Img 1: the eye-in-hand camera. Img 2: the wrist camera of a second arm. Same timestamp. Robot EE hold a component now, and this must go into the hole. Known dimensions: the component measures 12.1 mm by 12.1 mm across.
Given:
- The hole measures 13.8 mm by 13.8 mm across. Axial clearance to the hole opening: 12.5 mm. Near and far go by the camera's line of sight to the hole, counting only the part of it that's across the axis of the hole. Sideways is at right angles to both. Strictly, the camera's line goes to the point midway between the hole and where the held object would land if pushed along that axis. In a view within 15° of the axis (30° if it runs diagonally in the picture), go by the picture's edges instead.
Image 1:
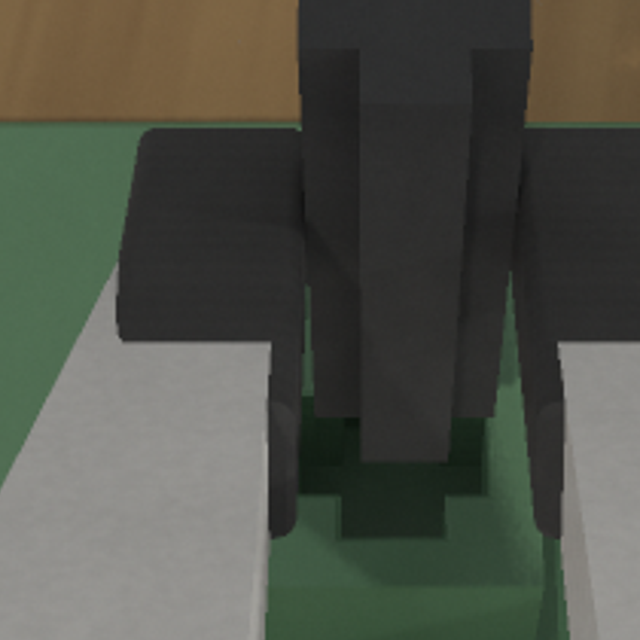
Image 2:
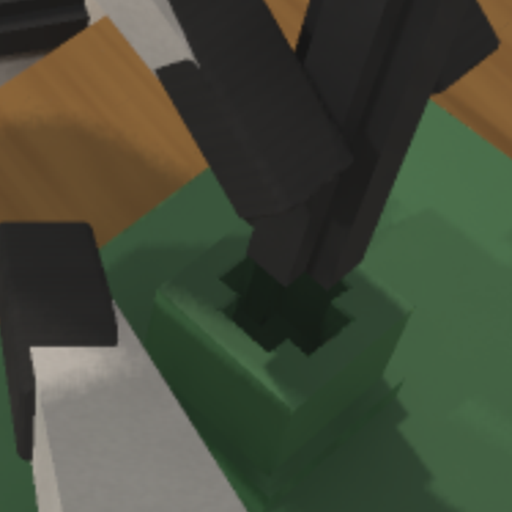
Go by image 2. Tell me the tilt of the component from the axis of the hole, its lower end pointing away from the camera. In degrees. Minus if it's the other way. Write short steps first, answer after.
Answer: If it were straight, the component would be seen about 37° from end-on
It's seen about 37° from end-on
Its back end leans 37 - 37 = 0°
Final answer: 0
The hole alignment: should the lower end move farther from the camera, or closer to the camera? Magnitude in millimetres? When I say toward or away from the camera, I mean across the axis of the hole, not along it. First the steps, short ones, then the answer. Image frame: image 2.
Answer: Image 2: lower end at (302, 240), hole at (285, 297)
Image 1: lower end at (404, 377), hole at (392, 443)
Let g be the gap along the axis, d the offset away from image 2's camera, and s the offset to the right in image 2
s ≈ -0.3 mm
In image 2 it looks 6.6 mm out along the axis: 0.57 g + 0.82 d = 6.6
In image 1 it looks 4.5 mm out along the axis: 0.35 g - 0.43 d + 0.83 s = 4.5
Solving: g = 12.7 mm, d = -0.7 mm
Final answer: 0.7 mm farther
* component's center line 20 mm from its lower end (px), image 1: (407, 253)
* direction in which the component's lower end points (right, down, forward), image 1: [0.00, 0.51, 0.86]
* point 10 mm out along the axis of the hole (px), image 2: (301, 249)
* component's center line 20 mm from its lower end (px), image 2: (341, 129)
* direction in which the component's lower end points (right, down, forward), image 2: [0.01, 0.61, 0.79]
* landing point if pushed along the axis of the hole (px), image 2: (281, 301)
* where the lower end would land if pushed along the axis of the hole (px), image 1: (402, 442)
